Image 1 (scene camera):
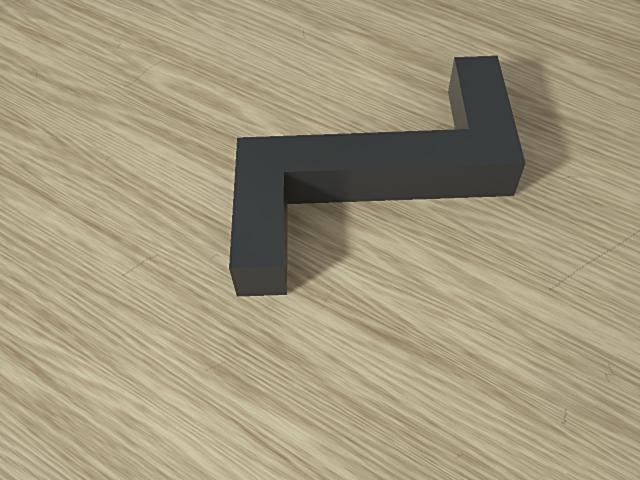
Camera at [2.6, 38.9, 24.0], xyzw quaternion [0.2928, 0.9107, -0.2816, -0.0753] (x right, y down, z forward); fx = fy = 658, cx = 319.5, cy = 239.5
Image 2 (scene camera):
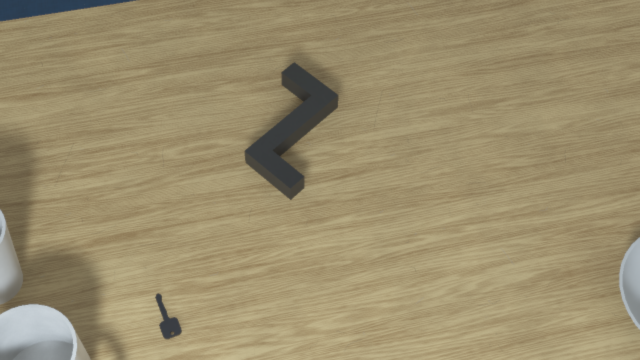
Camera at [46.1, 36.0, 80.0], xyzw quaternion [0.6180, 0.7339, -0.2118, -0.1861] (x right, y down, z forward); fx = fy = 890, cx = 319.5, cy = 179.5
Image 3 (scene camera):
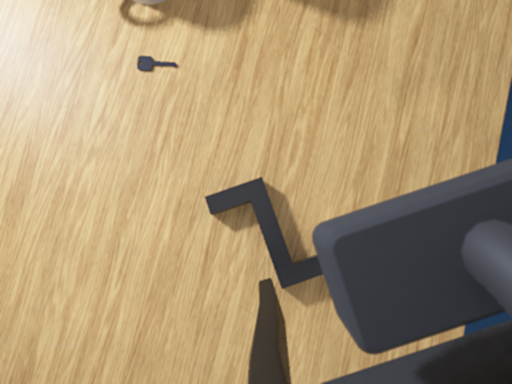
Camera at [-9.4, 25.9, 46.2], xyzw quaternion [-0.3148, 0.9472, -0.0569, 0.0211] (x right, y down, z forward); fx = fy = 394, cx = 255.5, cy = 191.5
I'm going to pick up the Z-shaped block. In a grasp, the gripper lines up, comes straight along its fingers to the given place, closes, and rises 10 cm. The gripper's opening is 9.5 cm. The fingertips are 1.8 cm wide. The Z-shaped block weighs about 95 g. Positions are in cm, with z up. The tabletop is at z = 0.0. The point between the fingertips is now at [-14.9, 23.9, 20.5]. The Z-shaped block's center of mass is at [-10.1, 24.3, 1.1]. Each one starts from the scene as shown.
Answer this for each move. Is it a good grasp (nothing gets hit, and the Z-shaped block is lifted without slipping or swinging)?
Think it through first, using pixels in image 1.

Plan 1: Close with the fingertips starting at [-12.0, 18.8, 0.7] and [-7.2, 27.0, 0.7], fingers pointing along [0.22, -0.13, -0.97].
Open fingertips: [339, 88] and [362, 244]
Their height above the table: 0.7 cm
Way in: clear.
The fingers overlap it by 1.9 cm from their tips.
Width at the pads: 2.1 cm
Once gripped, the pads press on it head-on.
Weight: about 95 g
Center of mass: [376, 167]
The pads can hold that.
Answer: Yes

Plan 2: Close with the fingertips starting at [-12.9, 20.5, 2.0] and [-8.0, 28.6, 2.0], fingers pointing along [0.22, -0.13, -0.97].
Open fingertips: [374, 79] and [404, 243]
Their height above the table: 2.0 cm
Way in: clear.
The fingers overlap it by 0.5 cm from their tips.
Width at the pads: 2.1 cm
Once gripped, the pads press on it head-on.
Weight: about 95 g
Center of mass: [376, 167]
The pads can hold that.
Answer: Yes

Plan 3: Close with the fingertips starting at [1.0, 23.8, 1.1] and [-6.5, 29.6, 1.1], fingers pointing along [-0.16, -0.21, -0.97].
Open fingertips: [152, 285] and [388, 291]
Their height above the table: 1.1 cm
Way in: clear.
The fingers overlap it by 1.0 cm from their tips.
Width at the pads: 2.1 cm
Once gripped, the pads press on it head-on.
Weight: about 95 g
Center of mass: [376, 167]
The pads can hold that.
Answer: Yes

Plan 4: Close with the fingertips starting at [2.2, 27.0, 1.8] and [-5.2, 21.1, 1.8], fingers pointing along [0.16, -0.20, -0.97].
Open fingertips: [158, 355] and [245, 163]
Their height above the table: 1.8 cm
Way in: a finger hits the Z-shaped block at [272, 148].
Answer: No

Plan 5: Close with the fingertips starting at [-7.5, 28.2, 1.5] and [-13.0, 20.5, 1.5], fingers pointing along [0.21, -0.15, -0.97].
Open fingertips: [386, 250] and [377, 86]
Their height above the table: 1.5 cm
Way in: clear.
The fingers overlap it by 1.0 cm from their tips.
Width at the pads: 2.1 cm
Once gripped, the pads press on it head-on.
Weight: about 95 g
Center of mass: [376, 167]
The pads can hold that.
Answer: Yes
